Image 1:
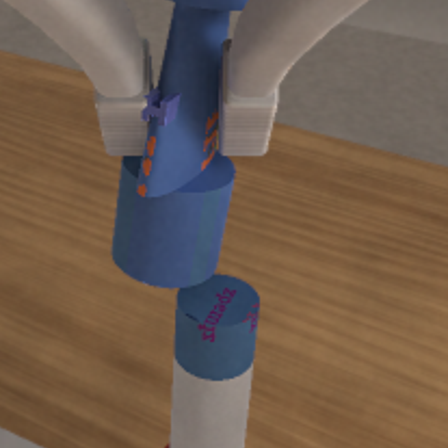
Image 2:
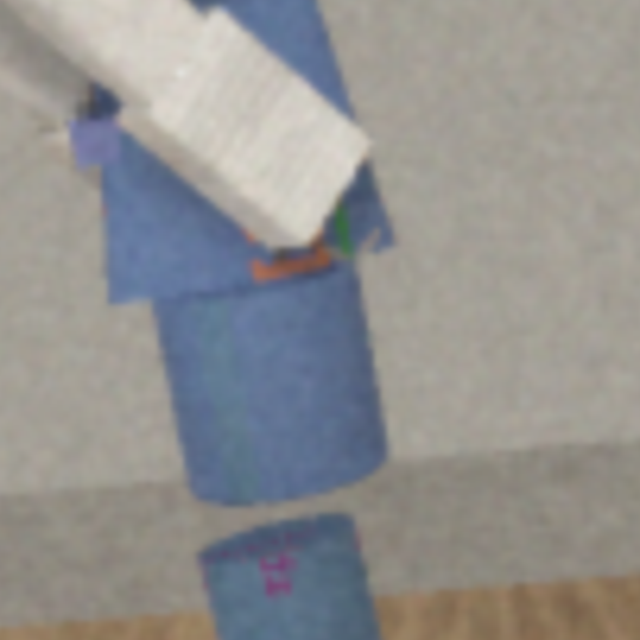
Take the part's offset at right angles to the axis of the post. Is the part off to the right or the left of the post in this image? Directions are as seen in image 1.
The left

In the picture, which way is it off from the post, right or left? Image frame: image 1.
left

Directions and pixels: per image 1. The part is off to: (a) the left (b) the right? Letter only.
a

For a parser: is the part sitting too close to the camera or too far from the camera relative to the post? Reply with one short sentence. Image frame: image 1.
It is too far from the camera.

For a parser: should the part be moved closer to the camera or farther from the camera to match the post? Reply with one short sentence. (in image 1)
It should be moved closer to the camera.

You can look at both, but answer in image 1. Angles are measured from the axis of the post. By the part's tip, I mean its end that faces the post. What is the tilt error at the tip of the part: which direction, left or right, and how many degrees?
Left, 6°

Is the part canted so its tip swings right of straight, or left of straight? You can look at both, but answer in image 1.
Left
